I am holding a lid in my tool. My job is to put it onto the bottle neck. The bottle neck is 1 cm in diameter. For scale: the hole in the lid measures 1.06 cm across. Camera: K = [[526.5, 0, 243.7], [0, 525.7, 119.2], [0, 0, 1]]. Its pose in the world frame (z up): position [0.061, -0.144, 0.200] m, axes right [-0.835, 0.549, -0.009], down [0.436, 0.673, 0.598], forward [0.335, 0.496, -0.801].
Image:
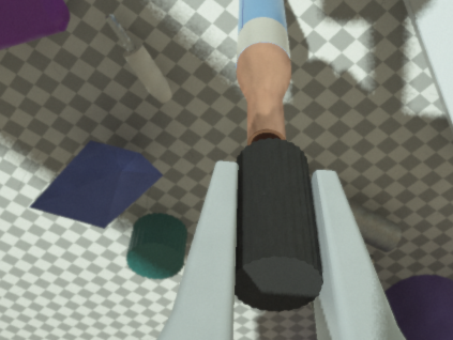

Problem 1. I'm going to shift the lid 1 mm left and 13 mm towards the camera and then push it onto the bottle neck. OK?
Not yet. That move goes the wrong way. Shift the lid 1 mm left and 13 mm away from the camera. Then guide it straight on.

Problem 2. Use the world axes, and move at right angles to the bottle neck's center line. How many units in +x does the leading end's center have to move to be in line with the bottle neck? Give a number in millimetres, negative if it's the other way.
7

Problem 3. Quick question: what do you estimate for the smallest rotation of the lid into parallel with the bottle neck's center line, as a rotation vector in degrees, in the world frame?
[0, 0, 0]

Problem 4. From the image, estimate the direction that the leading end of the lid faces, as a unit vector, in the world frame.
[-0.01, -0.01, -1.00]

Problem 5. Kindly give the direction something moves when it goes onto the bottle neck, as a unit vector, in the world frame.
[0.00, 0.00, -1.00]

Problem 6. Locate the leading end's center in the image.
[271, 166]

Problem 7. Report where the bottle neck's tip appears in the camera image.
[266, 144]

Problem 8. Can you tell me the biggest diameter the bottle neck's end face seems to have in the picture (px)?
39 px

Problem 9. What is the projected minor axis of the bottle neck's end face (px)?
30 px

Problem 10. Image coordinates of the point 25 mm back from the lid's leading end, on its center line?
[276, 266]

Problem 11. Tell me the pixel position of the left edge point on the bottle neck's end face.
[247, 145]

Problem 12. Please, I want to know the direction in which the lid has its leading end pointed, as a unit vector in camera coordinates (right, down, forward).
[0.01, -0.61, 0.80]

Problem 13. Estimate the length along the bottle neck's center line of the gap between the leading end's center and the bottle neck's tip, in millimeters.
23 mm

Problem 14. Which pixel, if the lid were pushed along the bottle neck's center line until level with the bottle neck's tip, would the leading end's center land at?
[268, 101]
